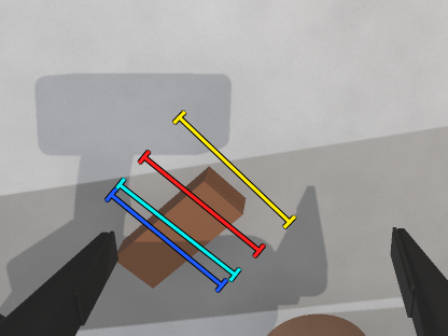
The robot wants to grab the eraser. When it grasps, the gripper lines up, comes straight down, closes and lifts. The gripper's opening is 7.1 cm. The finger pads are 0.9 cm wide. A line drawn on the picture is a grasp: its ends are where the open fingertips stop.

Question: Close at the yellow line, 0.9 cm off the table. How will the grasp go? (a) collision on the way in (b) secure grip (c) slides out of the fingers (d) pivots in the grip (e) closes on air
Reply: e
